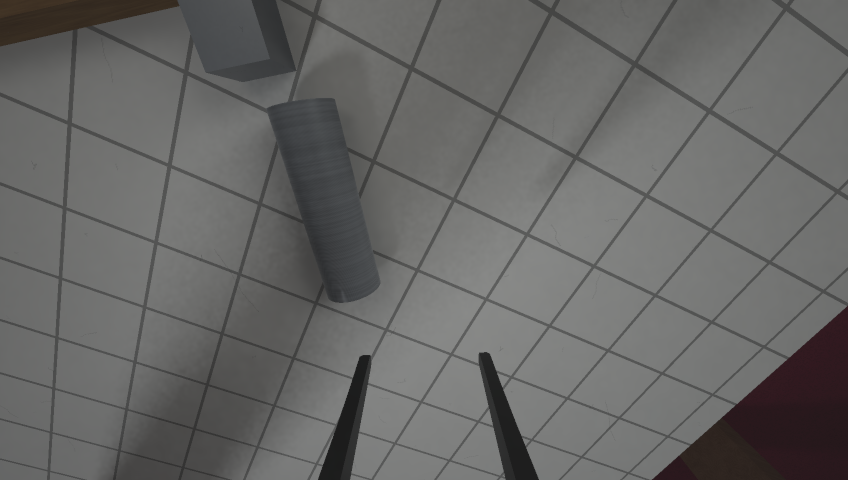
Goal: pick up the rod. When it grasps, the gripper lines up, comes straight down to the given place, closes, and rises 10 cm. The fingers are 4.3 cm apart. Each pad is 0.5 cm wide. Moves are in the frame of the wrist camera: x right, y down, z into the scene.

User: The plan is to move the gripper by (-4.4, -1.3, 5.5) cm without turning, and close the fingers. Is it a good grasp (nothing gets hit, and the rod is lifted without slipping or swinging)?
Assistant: No

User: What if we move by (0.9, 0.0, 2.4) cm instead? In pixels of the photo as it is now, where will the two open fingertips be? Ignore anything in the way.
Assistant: (399, 338) and (488, 336)

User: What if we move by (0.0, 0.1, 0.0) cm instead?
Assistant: (371, 362) and (478, 359)

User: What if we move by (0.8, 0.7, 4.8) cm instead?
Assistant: (399, 337) and (476, 336)

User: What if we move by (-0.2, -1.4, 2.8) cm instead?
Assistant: (376, 308) and (463, 306)
